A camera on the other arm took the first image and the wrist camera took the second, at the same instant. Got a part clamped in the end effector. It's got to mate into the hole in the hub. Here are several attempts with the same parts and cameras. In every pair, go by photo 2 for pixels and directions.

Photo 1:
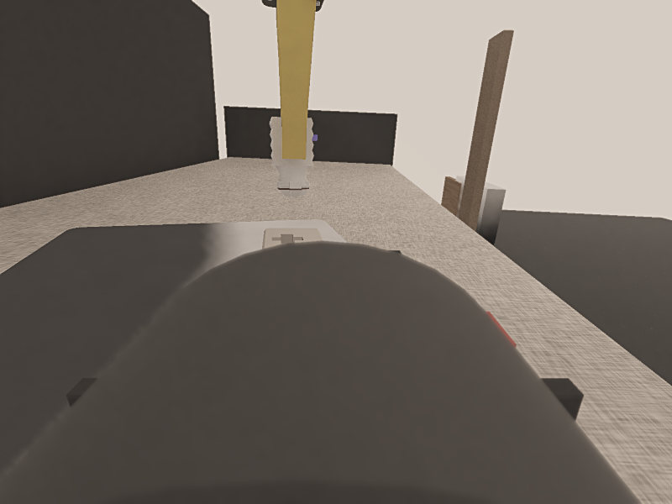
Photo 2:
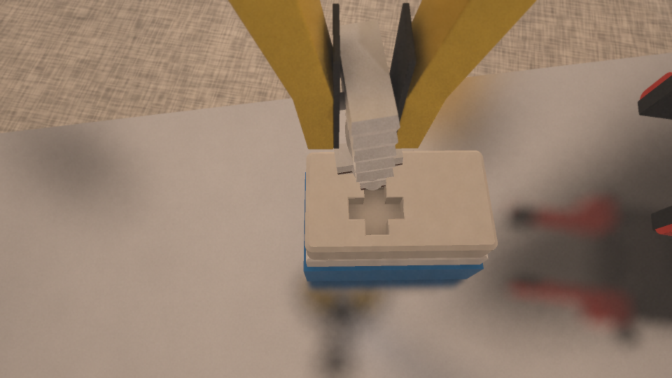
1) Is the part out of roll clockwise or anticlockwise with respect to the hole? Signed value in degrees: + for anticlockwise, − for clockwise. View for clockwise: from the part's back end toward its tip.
7
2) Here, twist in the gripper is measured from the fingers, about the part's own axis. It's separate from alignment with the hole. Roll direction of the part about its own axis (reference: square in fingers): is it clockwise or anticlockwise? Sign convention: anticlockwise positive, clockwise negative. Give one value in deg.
7
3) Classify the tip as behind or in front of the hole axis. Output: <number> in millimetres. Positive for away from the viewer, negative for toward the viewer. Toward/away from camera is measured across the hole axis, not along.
3

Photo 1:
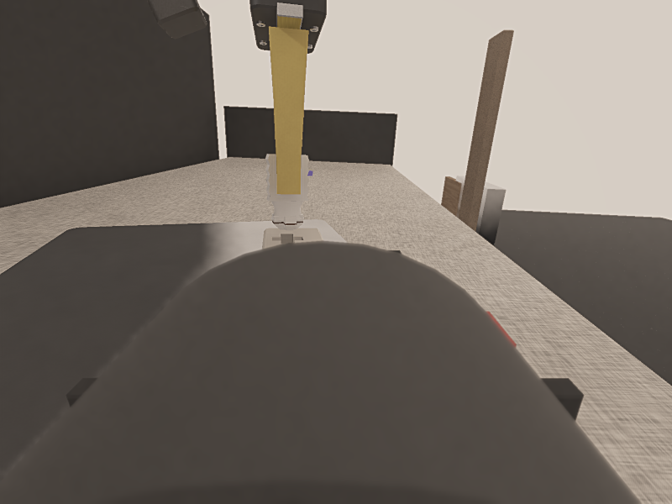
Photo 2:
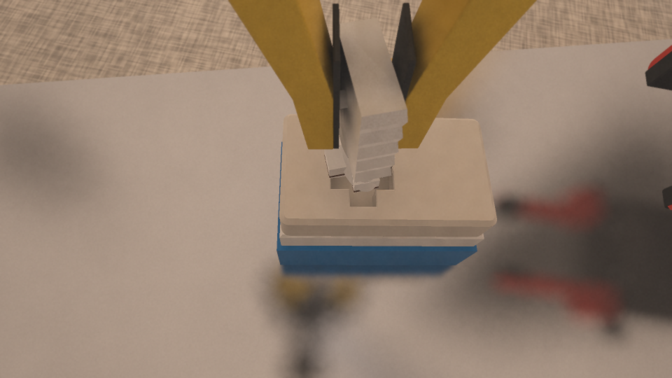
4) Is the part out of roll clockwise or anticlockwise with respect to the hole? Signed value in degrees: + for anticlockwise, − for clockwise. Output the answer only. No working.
11
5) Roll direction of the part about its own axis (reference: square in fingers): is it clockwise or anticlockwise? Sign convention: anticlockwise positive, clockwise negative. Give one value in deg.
11

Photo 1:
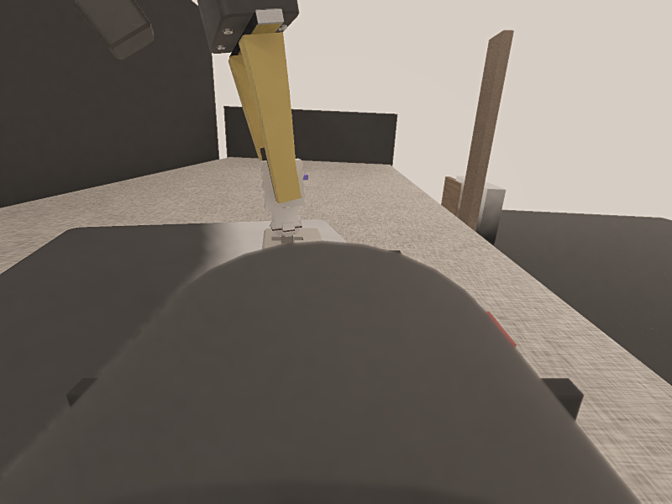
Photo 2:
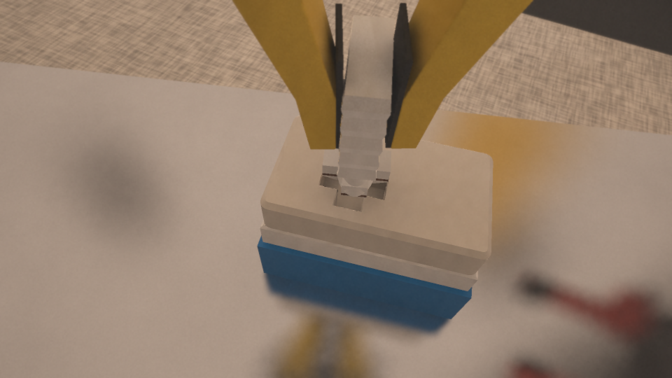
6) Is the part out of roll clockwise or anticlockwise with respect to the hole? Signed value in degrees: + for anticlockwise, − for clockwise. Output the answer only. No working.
8
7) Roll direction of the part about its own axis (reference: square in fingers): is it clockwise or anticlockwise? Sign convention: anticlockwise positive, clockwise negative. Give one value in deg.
-6
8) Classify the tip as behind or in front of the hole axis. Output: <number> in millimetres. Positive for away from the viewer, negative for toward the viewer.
0

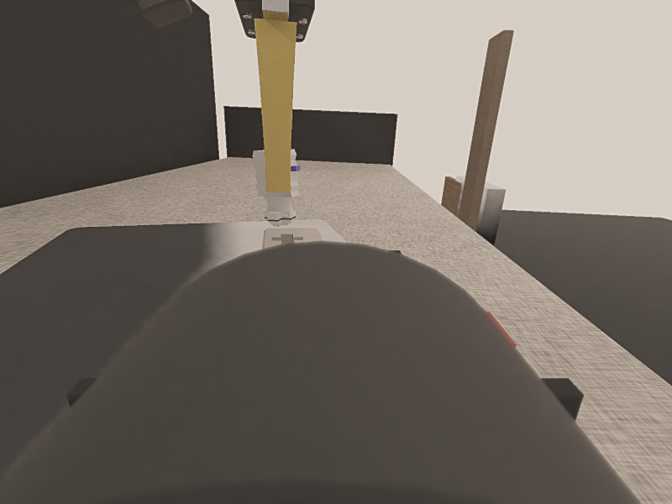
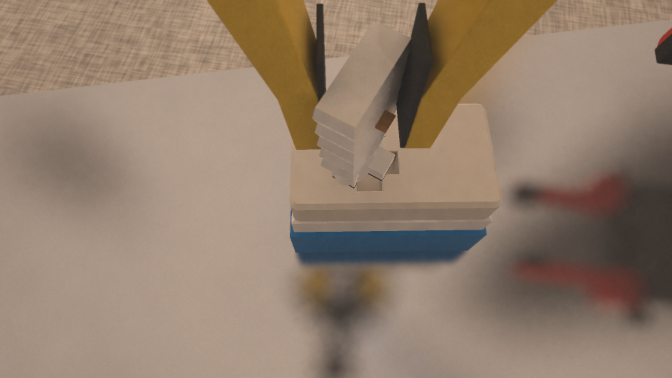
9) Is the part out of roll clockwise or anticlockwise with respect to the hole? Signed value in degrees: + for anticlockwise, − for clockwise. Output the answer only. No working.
-31
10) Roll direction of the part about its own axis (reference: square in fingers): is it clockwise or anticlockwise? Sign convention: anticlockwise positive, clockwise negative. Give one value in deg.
-31
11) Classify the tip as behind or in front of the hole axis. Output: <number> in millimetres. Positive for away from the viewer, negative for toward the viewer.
-5

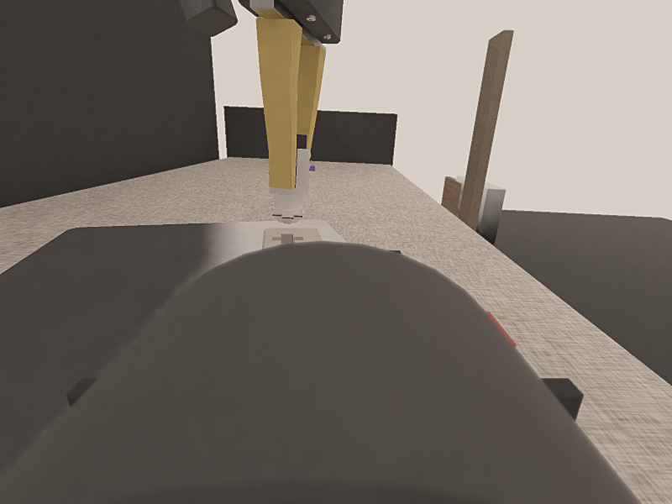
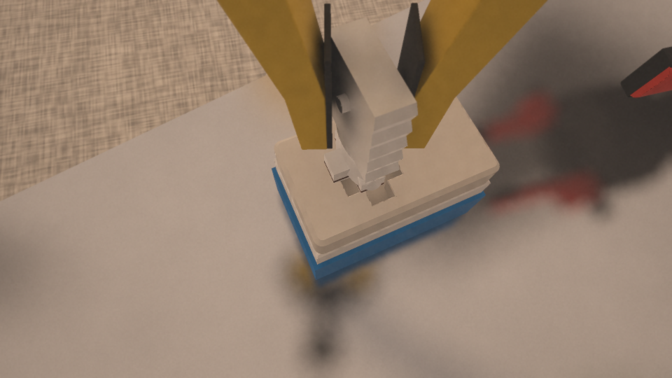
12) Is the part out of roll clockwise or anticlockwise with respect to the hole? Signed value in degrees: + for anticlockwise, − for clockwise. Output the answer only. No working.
-1
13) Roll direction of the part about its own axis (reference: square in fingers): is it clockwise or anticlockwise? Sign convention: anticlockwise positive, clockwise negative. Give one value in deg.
22
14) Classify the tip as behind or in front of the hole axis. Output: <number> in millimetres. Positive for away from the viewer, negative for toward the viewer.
-3

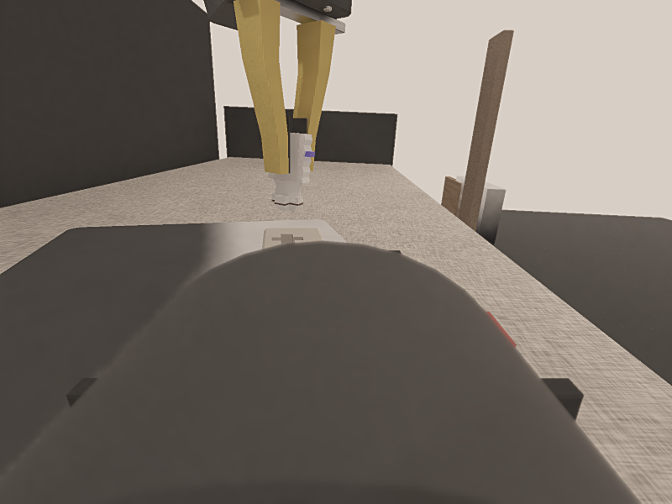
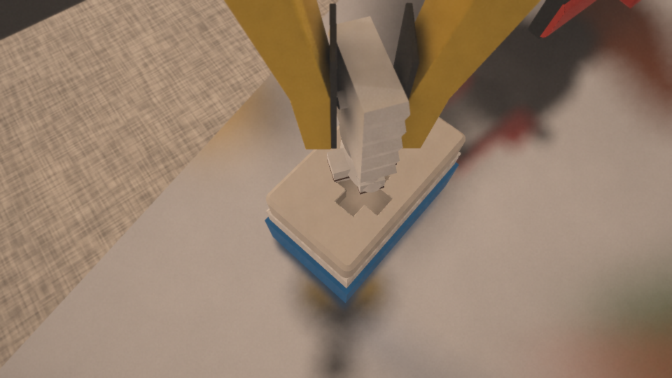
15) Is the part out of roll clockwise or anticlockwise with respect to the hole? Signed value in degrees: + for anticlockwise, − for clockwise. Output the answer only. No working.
-32
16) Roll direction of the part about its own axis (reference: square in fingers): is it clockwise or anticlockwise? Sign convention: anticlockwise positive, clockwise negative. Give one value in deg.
15
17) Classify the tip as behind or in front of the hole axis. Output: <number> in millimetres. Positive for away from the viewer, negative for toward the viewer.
-2
